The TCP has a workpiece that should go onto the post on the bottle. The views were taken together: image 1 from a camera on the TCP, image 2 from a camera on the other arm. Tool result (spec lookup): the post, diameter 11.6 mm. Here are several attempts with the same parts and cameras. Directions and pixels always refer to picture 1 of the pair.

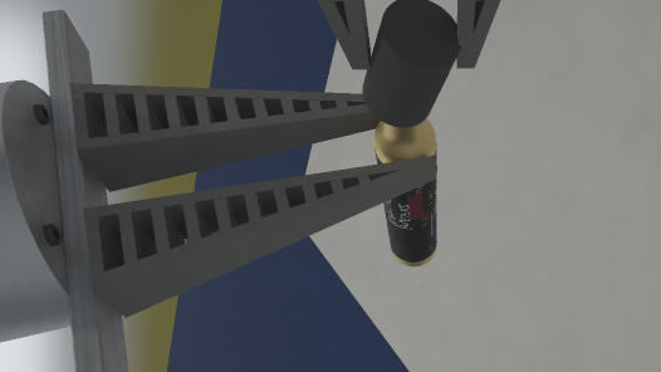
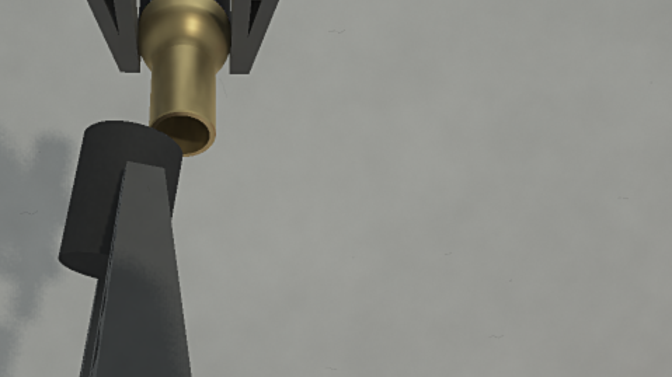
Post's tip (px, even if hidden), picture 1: (400, 82)
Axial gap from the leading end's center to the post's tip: 4.6 mm

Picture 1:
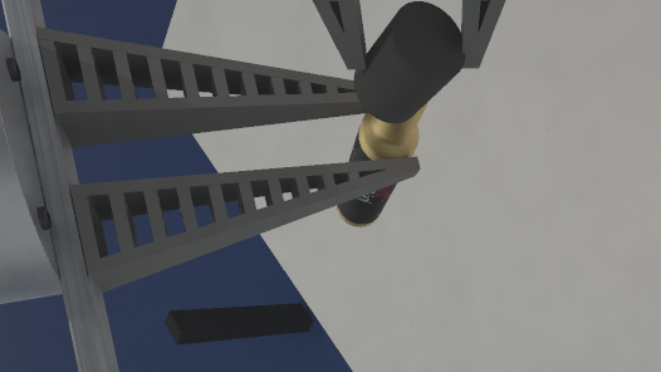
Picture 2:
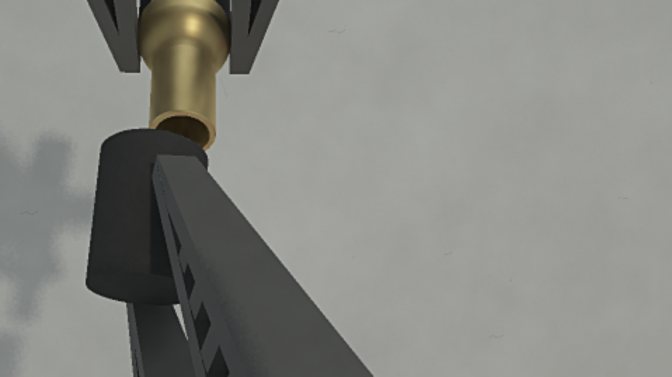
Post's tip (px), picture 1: (406, 95)
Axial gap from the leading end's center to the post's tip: 11.5 mm

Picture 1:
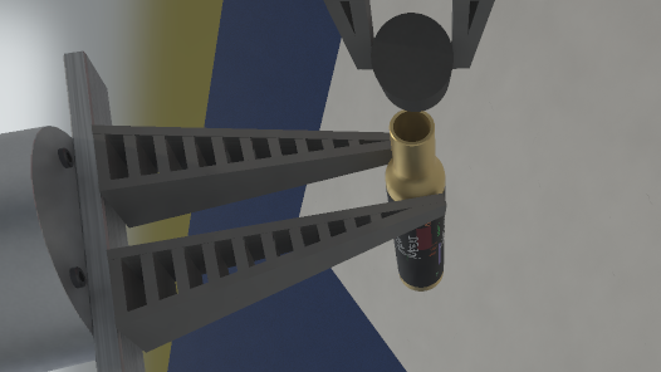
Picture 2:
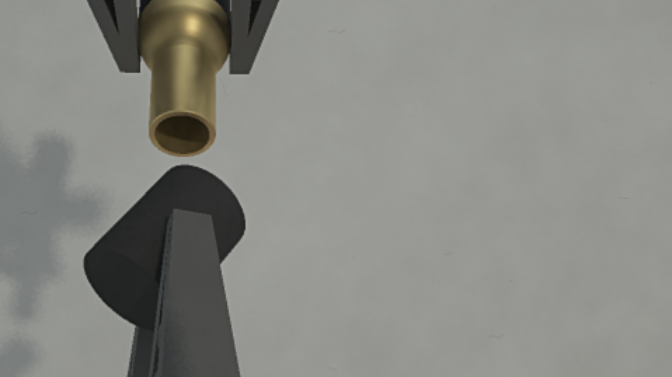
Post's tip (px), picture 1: (412, 126)
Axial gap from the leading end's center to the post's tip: 13.2 mm

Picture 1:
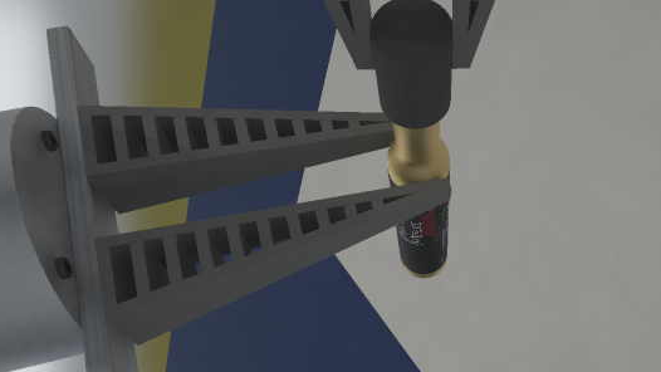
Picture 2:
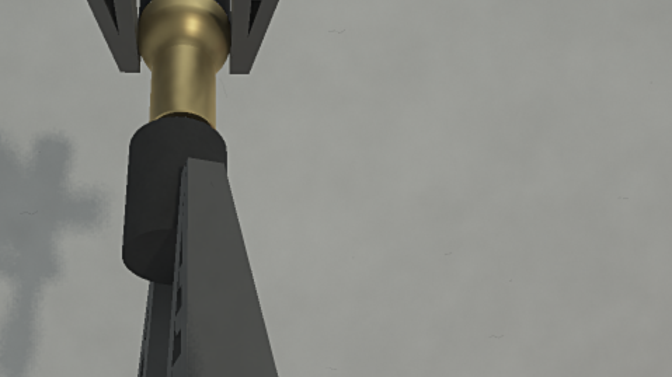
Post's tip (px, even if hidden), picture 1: (415, 106)
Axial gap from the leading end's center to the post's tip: 3.4 mm
